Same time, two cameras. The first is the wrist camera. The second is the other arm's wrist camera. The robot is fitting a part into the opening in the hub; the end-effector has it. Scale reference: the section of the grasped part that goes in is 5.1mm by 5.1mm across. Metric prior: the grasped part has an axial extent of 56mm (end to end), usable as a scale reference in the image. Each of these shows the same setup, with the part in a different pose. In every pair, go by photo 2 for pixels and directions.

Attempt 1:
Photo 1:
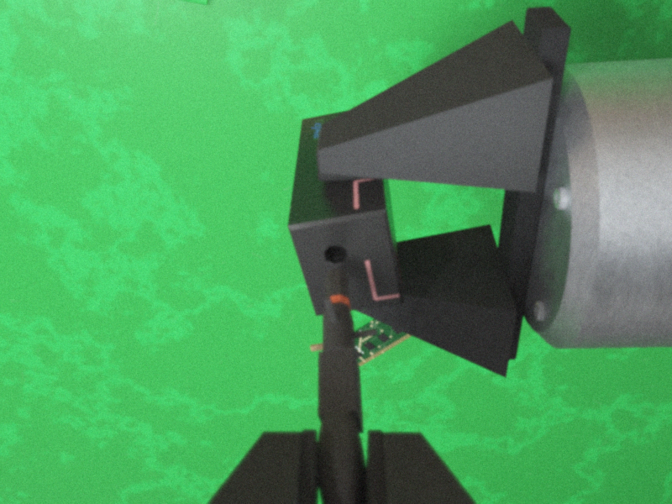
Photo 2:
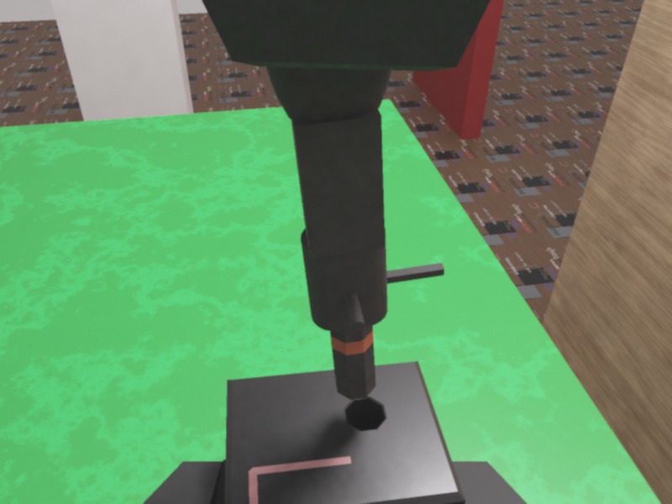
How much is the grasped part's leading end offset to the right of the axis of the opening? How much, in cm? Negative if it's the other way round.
-0.1

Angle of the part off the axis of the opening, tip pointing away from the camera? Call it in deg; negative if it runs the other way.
1

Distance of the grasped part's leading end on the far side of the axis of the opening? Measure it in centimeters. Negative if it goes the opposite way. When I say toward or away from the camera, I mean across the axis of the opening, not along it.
0.0

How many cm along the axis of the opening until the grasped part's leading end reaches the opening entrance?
0.6 cm

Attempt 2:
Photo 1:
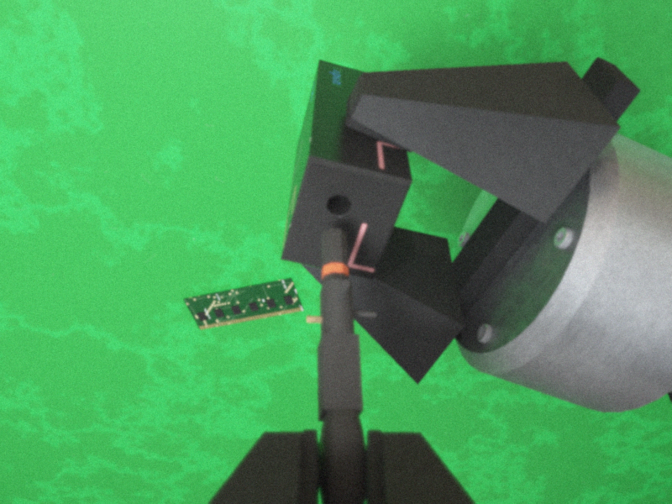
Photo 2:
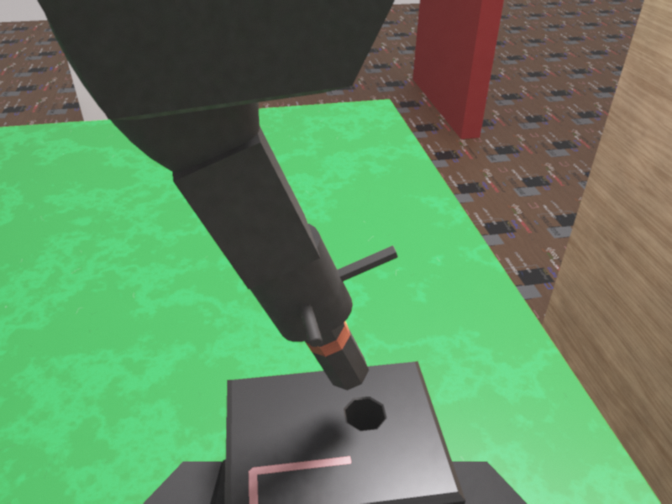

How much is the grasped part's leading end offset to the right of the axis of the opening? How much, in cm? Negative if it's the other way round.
-0.2

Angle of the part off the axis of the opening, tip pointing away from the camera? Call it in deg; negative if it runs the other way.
12

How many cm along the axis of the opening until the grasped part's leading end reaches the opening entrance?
0.8 cm

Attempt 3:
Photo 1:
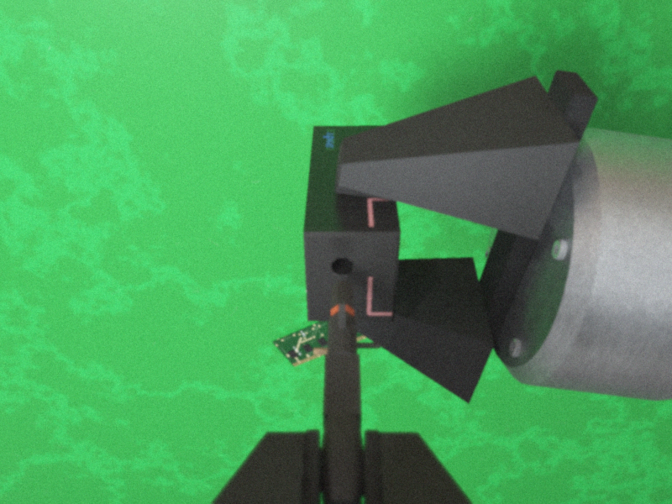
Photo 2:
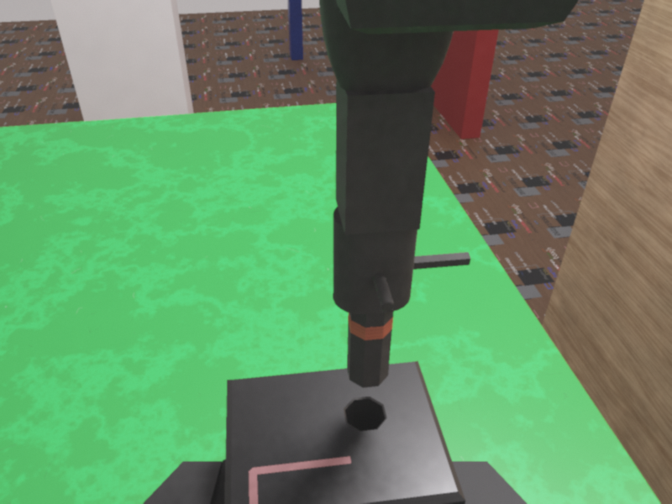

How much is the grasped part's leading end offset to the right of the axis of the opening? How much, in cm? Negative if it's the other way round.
0.0

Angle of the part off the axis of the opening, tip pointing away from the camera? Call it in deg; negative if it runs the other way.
0

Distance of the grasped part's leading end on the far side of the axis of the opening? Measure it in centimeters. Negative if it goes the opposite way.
0.0

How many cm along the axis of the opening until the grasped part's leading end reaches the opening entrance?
0.8 cm

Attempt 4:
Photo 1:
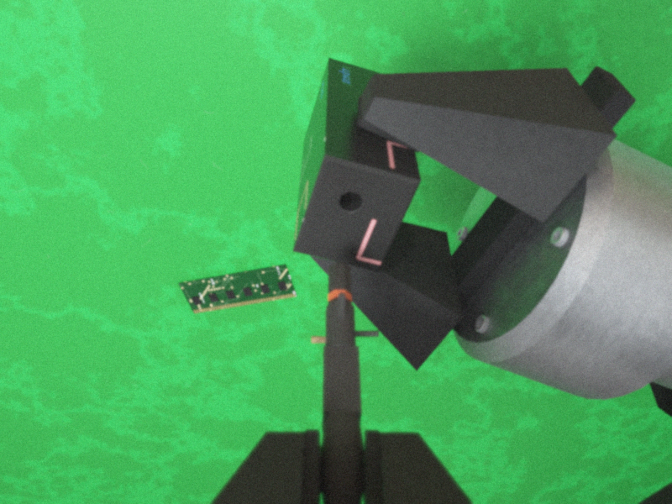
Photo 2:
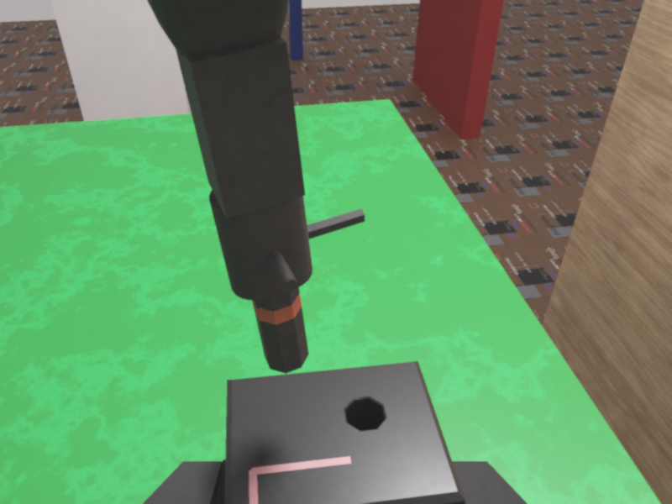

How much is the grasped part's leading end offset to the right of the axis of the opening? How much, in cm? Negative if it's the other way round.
-1.0

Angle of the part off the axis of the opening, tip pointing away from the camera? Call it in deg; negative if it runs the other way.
3

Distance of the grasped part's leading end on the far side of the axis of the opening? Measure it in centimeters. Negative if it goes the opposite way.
-0.2

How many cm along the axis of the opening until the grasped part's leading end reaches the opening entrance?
1.3 cm

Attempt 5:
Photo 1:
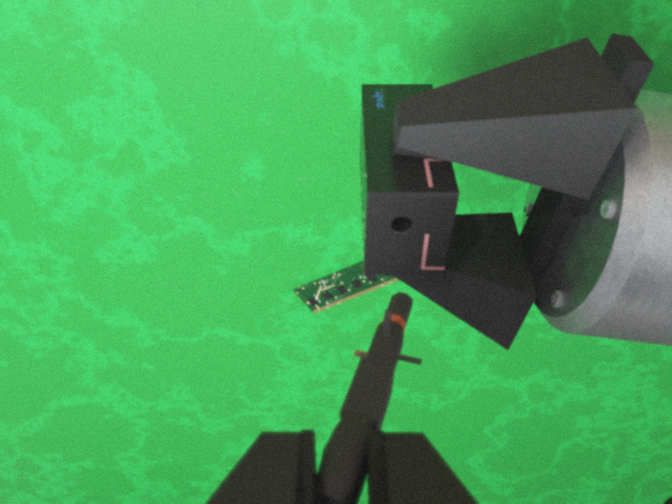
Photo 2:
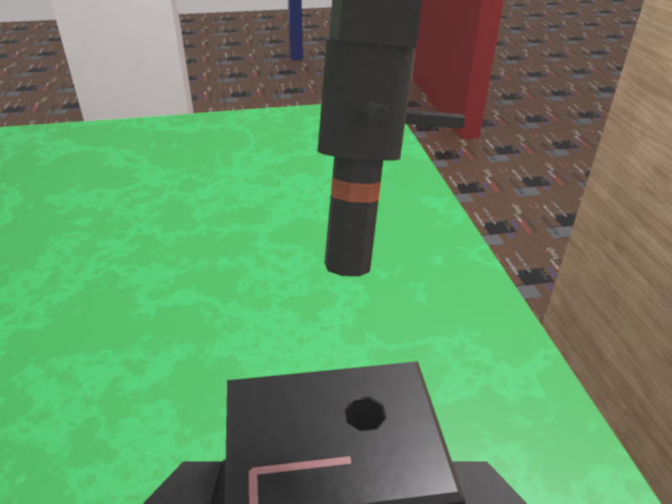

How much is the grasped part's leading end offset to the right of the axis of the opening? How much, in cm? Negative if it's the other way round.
-0.3

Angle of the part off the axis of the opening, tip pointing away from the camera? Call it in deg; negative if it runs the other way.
-18

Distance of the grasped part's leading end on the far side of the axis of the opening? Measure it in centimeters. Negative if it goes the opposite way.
0.1

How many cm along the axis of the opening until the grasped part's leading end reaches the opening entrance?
2.5 cm

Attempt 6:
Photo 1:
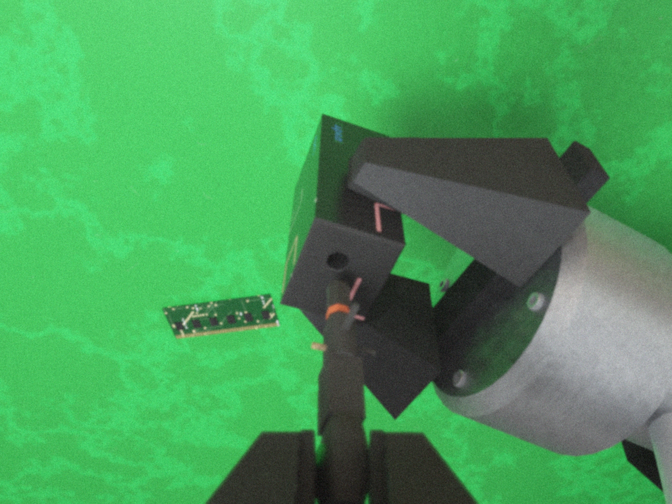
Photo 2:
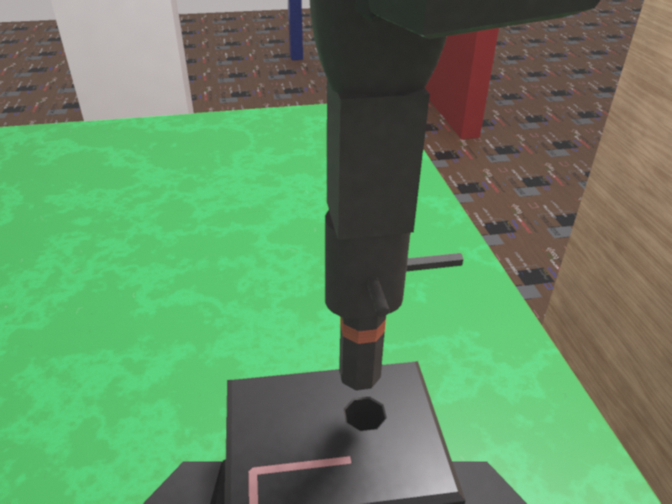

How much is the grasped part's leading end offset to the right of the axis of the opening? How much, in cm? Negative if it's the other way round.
-0.1

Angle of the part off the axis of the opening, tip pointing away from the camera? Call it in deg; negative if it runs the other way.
1

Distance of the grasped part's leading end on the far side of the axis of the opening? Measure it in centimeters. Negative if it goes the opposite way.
-0.1

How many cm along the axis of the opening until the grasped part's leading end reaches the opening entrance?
0.9 cm
